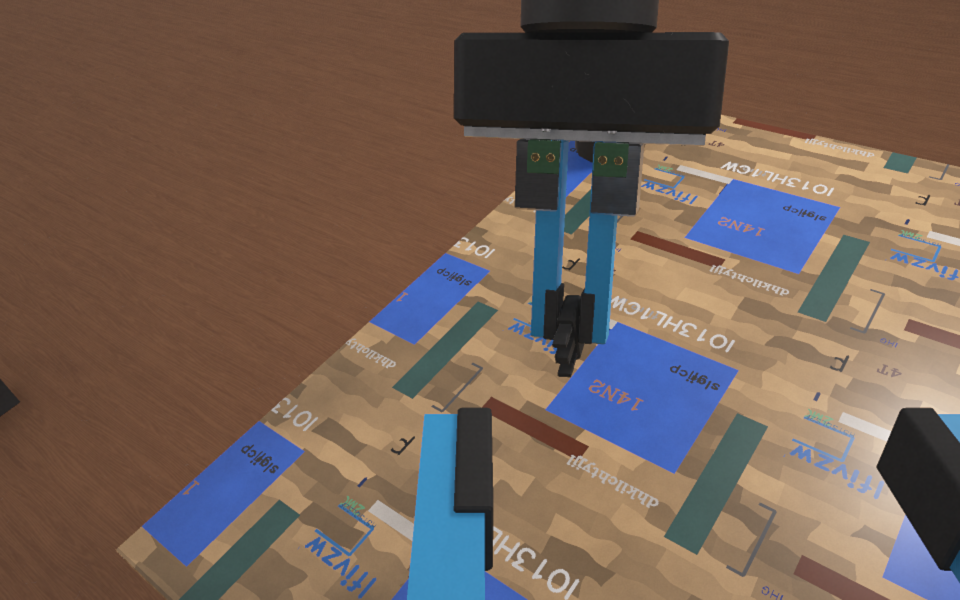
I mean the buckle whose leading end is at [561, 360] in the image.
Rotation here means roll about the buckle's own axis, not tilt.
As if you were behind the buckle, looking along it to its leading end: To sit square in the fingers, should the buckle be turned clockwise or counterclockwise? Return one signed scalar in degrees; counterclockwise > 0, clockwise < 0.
7
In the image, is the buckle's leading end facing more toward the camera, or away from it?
toward
